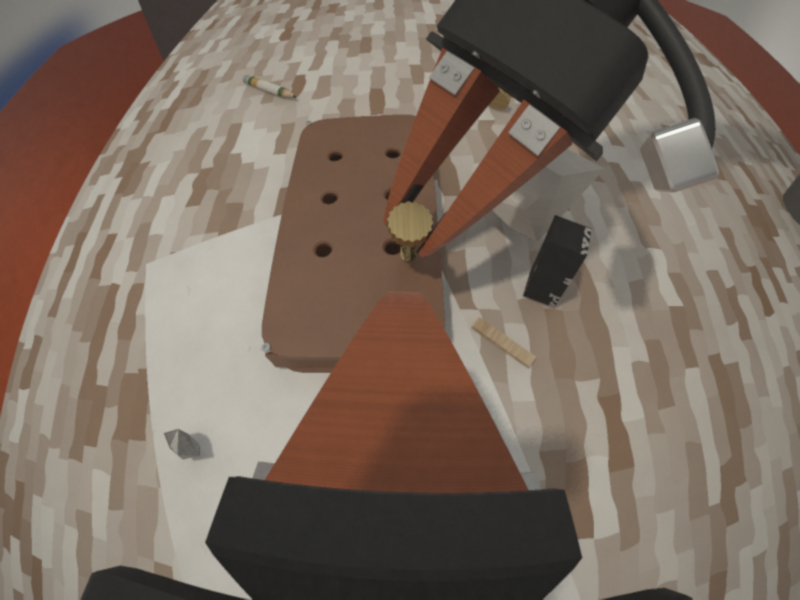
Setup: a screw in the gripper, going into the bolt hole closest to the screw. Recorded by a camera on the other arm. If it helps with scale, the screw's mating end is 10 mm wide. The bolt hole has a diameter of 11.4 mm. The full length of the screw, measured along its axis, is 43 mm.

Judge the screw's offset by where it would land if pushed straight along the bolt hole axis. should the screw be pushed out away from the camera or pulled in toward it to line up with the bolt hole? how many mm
pushed out away from the camera, 9 mm
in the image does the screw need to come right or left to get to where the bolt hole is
left
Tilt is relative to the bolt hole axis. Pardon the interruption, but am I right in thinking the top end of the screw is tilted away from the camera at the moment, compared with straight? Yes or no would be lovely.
No
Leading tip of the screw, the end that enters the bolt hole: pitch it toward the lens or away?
Toward the lens
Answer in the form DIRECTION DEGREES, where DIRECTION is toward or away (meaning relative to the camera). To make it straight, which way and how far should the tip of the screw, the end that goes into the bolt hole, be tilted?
toward 10.6
